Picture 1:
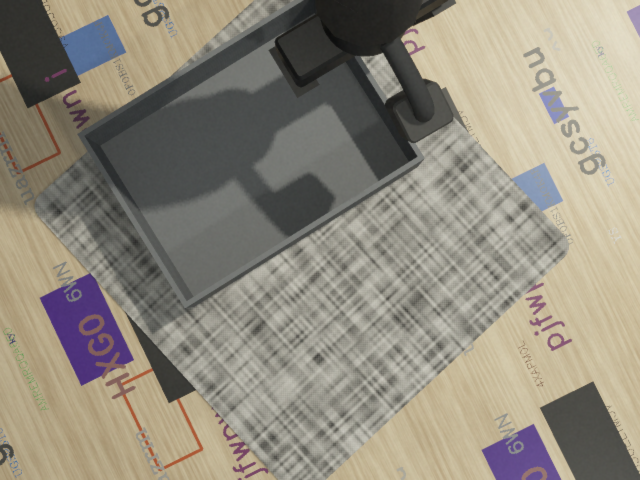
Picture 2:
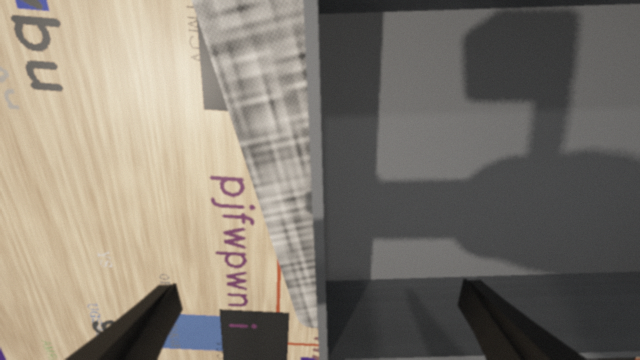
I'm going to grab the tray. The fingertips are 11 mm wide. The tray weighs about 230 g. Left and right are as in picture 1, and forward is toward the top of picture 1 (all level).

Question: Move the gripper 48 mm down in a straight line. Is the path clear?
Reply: Yes.
